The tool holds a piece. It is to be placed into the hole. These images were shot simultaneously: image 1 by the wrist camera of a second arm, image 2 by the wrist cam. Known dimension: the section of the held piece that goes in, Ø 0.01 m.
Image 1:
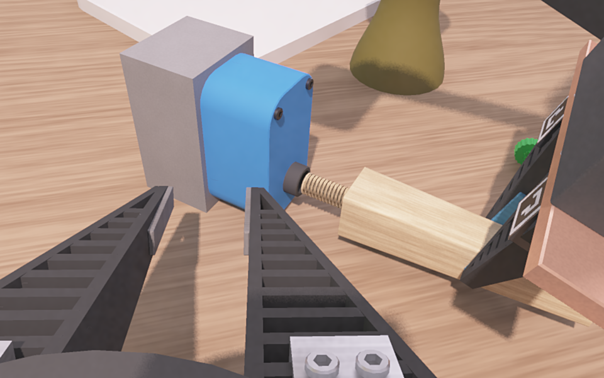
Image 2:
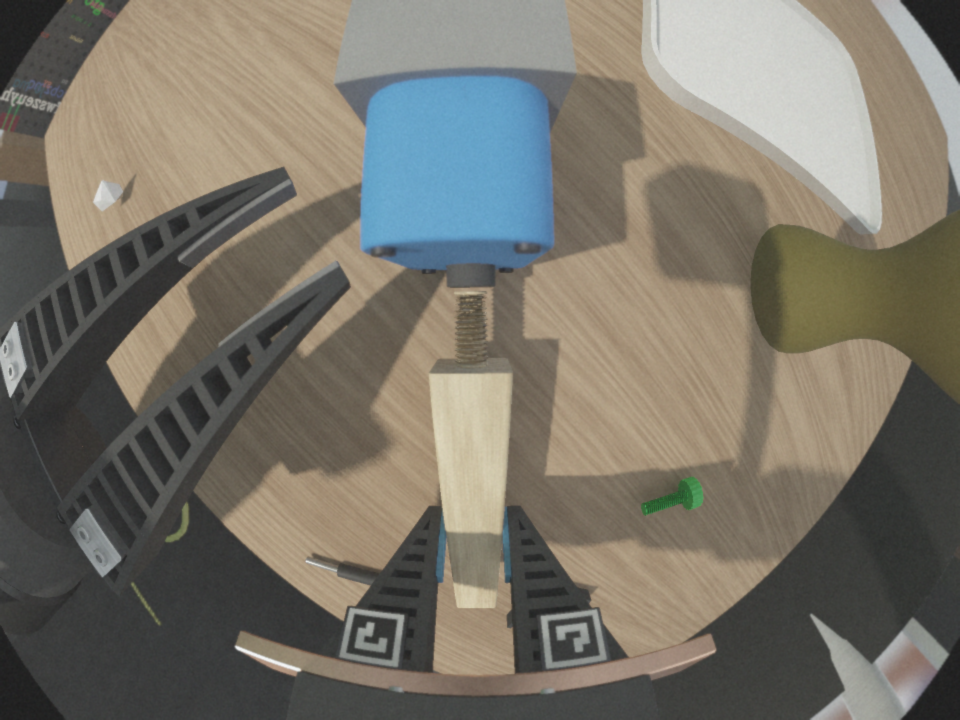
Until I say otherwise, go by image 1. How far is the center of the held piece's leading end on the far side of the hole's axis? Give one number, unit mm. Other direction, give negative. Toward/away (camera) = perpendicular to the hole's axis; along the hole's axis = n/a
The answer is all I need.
0
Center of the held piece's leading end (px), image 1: (305, 183)
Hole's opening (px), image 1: (303, 182)
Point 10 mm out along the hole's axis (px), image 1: (324, 190)
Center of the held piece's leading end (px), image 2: (470, 291)
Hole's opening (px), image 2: (470, 287)
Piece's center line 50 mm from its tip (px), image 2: (473, 453)
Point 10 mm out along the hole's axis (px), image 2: (471, 322)
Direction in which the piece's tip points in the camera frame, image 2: [-0.01, -0.98, -0.19]
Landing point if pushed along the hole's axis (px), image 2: (470, 287)
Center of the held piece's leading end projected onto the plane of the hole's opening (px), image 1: (303, 182)
